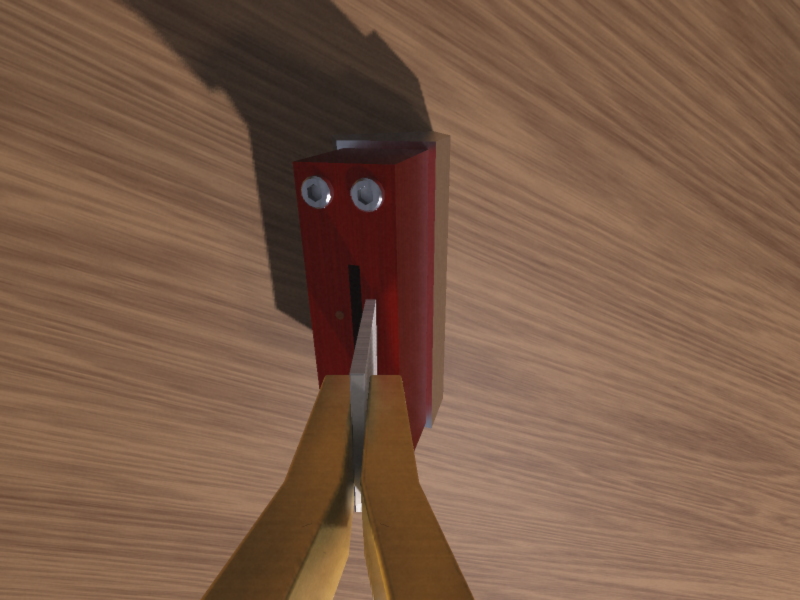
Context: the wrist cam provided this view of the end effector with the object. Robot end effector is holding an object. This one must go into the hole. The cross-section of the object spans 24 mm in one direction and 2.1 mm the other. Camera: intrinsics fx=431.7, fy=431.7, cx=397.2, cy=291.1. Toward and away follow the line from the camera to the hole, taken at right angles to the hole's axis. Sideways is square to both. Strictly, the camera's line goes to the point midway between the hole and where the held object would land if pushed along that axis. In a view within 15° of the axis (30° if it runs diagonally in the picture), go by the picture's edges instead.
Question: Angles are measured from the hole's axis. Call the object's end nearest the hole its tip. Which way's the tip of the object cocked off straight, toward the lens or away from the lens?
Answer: Away
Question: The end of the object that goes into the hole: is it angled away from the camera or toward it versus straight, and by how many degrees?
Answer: Away from the camera, 17°
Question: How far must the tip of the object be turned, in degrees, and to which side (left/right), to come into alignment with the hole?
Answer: 11 degrees, right
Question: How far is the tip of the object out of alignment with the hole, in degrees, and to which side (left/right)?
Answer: 11 degrees, left
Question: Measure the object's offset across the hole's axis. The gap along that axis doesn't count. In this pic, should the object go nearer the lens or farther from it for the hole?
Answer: Nearer
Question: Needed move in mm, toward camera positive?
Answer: 2.5 mm
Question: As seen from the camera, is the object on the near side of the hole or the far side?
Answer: far
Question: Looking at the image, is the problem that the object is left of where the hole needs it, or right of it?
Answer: It's right of it.
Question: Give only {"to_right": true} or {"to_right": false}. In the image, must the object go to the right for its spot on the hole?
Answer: {"to_right": false}
